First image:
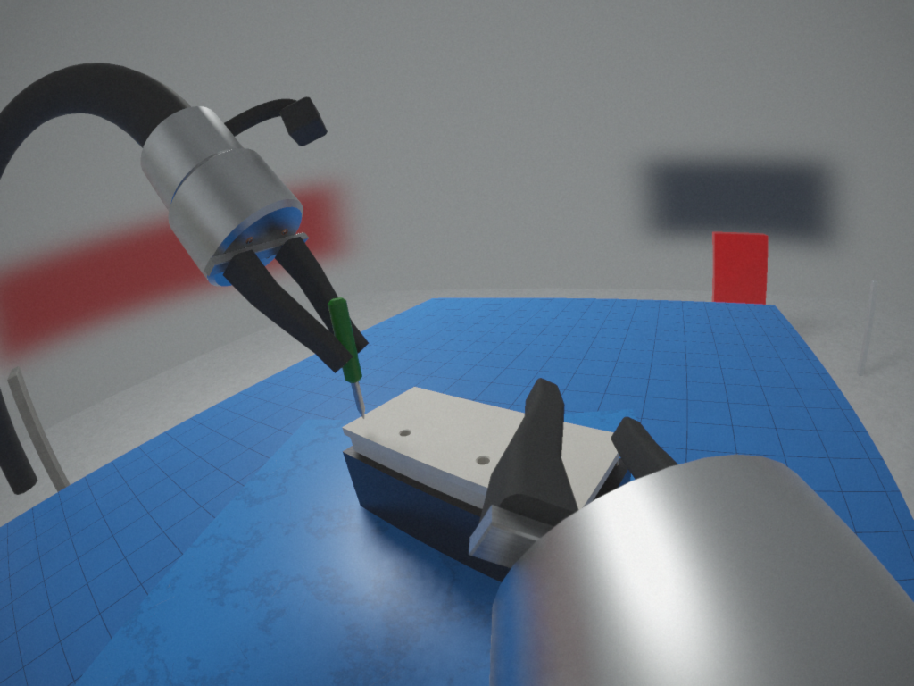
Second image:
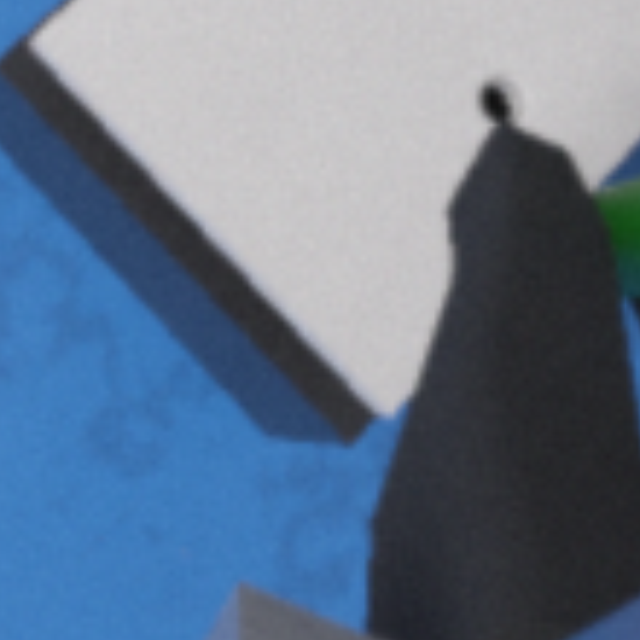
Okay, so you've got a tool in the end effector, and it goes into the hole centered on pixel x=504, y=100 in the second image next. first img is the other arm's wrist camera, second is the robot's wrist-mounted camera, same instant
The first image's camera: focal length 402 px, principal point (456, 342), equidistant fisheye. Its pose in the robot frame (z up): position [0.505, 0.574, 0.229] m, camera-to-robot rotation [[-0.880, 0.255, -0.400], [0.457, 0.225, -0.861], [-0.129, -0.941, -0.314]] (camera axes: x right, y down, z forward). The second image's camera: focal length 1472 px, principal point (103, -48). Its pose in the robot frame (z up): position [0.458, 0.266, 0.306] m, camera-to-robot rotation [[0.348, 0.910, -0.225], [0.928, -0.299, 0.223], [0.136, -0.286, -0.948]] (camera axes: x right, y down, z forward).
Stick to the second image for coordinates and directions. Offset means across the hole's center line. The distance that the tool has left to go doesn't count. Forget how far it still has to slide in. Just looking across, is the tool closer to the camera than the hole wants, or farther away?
closer
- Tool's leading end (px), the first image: (363, 418)
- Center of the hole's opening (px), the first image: (405, 432)
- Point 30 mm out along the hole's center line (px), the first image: (396, 389)
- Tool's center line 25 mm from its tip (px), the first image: (355, 383)
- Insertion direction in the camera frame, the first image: [0.13, 0.94, 0.31]
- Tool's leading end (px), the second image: (451, 277)
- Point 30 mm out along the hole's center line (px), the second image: (598, 55)
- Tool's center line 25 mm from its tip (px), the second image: (527, 261)
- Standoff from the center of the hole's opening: 7.5 mm
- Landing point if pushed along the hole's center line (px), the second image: (432, 282)
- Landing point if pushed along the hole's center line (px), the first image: (366, 428)
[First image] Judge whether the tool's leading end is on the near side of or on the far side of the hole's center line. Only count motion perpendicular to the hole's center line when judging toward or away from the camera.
Far side
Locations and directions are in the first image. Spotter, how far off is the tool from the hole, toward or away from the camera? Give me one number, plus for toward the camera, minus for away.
-16.7 mm
